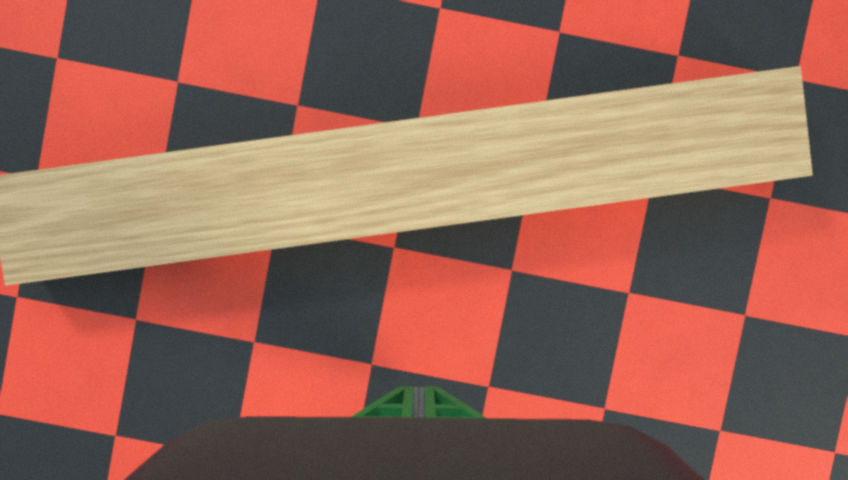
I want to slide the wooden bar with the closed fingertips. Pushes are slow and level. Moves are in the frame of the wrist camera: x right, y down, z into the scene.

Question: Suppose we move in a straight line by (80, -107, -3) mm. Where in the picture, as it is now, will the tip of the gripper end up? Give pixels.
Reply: (687, 39)

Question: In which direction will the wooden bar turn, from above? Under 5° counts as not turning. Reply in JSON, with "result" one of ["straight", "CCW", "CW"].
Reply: {"result": "CCW"}

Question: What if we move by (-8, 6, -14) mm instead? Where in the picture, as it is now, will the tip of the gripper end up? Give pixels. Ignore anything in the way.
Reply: (389, 435)

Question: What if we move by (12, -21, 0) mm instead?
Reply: (459, 328)
